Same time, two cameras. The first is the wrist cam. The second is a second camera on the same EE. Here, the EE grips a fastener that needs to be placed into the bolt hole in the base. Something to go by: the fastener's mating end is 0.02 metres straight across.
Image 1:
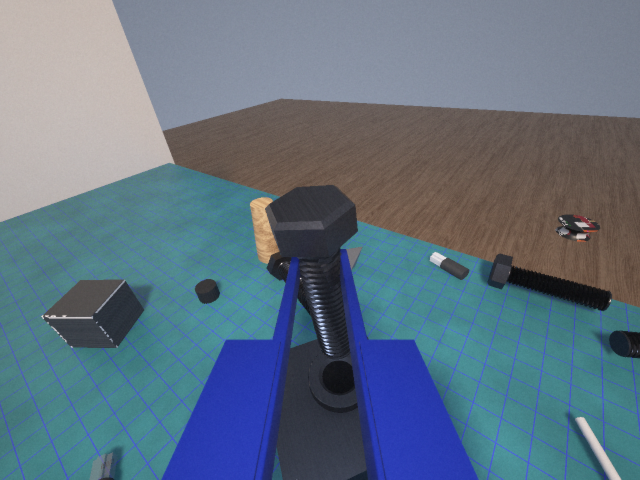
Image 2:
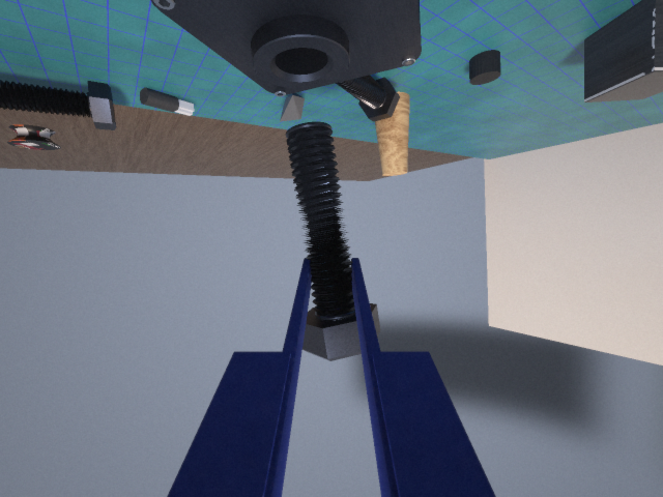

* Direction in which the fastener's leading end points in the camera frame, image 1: [0.16, 0.80, 0.58]
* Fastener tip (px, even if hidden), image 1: [336, 344]
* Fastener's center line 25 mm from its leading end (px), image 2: [318, 191]
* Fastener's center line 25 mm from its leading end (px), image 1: [330, 315]
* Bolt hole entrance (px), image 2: [302, 66]
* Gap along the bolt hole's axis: 22 mm
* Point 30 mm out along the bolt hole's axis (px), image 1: [337, 344]
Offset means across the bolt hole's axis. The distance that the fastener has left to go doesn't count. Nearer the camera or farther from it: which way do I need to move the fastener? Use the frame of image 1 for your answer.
Nearer the camera.
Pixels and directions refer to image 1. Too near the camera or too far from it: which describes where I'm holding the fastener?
Too far from it.
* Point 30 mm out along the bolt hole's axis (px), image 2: [308, 146]
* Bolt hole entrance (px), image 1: [339, 374]
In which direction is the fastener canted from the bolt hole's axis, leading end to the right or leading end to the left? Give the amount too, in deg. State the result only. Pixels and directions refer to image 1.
4.7° right
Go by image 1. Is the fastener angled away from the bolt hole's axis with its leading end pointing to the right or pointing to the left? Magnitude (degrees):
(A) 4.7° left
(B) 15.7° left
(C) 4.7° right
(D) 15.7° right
C
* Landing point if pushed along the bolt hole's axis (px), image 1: [338, 366]
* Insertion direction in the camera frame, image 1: [0.07, 0.81, 0.58]
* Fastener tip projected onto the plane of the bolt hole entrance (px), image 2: [303, 73]
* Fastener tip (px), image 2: [308, 130]
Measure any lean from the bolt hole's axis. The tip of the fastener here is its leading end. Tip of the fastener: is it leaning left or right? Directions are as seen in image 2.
Left.
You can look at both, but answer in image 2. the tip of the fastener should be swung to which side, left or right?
right
